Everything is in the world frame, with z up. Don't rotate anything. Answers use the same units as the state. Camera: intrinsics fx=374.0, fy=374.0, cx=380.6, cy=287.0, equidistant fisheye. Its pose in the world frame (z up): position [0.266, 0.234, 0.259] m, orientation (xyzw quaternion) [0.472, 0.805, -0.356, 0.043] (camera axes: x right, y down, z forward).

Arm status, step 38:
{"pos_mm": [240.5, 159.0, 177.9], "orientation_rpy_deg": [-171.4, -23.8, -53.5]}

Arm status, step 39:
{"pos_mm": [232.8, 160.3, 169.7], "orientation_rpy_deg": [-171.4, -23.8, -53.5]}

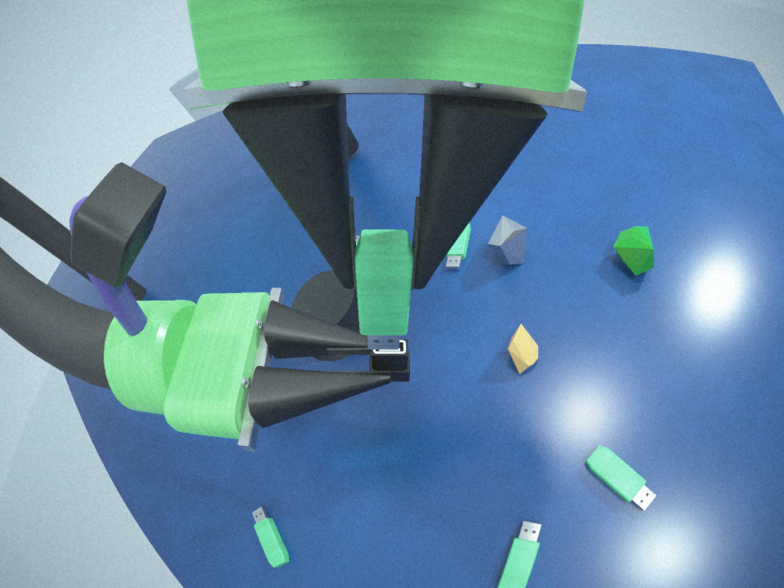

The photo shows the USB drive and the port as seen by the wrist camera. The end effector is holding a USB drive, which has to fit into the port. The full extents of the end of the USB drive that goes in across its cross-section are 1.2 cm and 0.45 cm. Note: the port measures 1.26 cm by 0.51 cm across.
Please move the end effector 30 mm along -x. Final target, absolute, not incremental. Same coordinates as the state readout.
[202.8, 160.3, 169.7]
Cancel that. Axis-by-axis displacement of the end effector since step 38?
[-7.7, 1.3, -8.2]
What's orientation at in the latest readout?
[-171.4, -23.8, -53.5]
